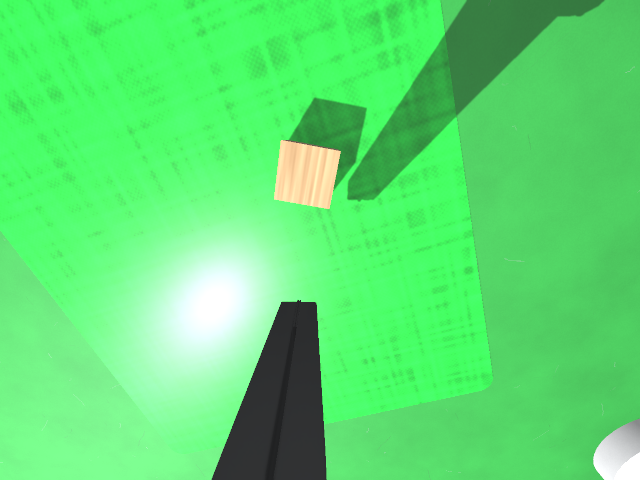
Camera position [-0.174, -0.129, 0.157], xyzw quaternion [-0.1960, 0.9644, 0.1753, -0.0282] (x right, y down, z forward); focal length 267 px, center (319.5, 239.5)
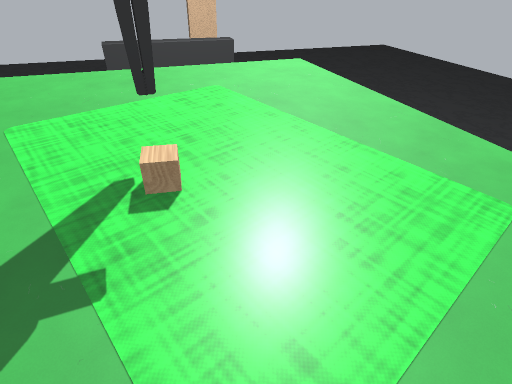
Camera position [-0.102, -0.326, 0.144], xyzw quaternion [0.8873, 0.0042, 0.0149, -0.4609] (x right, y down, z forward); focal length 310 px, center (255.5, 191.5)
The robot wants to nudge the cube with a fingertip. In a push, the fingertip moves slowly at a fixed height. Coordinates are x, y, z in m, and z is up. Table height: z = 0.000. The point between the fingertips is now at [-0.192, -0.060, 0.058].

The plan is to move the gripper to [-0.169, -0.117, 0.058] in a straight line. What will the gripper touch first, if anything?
Nothing
